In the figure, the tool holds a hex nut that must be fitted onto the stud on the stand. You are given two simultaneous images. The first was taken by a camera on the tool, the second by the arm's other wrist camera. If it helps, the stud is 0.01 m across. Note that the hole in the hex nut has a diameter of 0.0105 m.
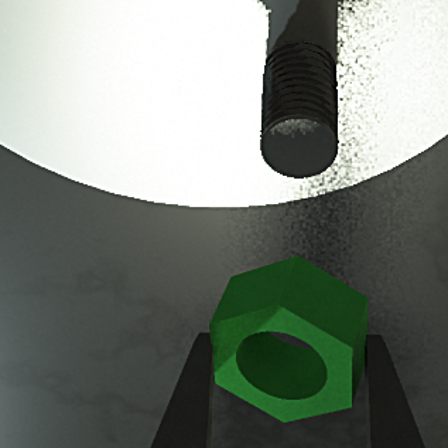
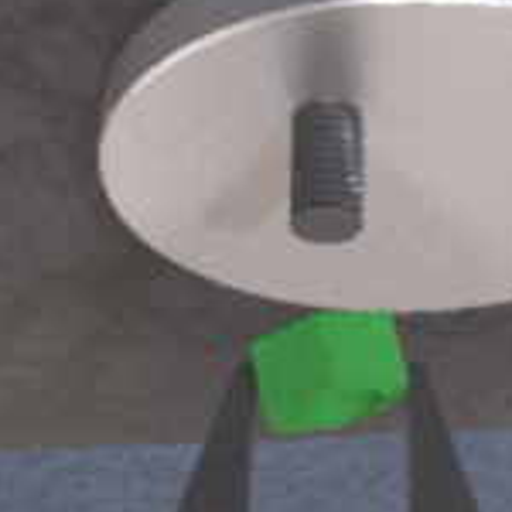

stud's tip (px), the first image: (299, 149)
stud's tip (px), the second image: (326, 229)
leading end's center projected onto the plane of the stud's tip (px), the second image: (322, 193)
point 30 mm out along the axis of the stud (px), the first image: (297, 327)
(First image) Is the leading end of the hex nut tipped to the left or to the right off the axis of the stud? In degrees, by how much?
right, 14°
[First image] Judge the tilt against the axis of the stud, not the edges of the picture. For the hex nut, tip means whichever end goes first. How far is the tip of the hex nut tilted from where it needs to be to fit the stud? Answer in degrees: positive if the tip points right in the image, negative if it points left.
+14°
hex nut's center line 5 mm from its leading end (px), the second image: (331, 378)
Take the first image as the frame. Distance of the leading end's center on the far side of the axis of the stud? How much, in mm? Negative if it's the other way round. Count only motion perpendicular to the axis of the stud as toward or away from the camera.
9
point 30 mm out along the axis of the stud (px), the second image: (323, 452)
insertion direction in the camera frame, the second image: [0.01, -0.92, 0.39]
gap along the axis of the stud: 19 mm
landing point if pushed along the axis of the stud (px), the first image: (301, 208)
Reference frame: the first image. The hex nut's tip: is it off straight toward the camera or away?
Away, by 2°.
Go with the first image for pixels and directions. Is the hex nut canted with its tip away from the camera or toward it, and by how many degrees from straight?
Tip away from the camera, 2°
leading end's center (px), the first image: (300, 315)
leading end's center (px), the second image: (320, 338)
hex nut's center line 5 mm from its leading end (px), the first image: (289, 344)
